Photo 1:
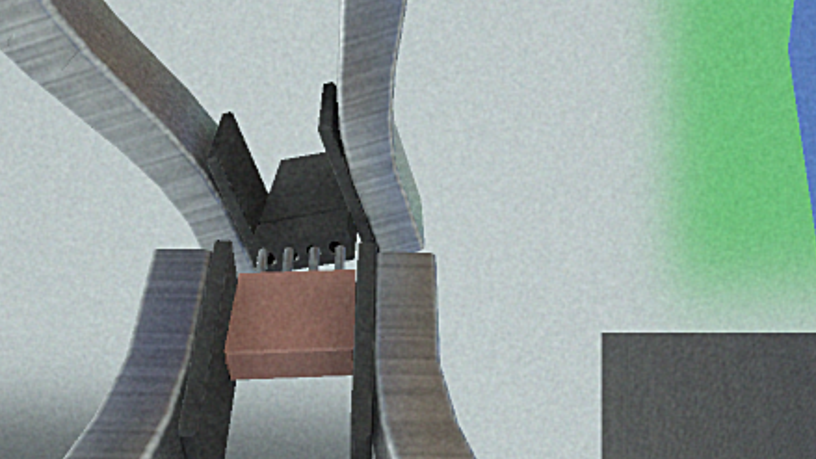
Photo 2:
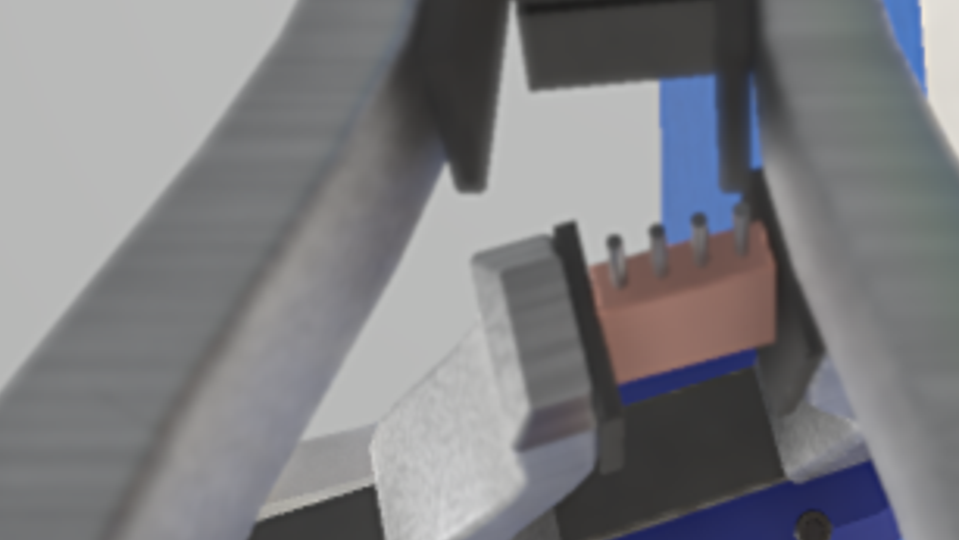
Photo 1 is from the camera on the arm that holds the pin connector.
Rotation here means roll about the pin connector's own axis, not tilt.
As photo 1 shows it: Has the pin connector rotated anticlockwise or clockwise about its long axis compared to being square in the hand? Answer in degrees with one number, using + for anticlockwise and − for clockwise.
+3
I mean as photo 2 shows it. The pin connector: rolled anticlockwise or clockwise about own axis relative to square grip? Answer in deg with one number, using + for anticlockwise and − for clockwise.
-3
